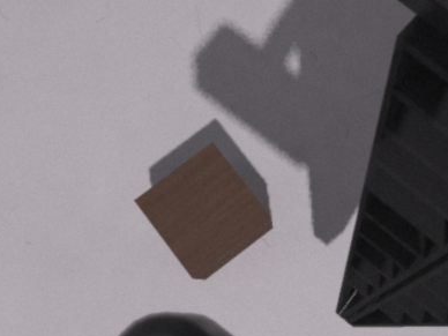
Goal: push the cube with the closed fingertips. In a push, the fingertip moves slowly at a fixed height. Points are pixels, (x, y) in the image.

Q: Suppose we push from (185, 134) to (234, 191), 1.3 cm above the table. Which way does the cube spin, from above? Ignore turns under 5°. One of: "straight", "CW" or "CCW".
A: CW
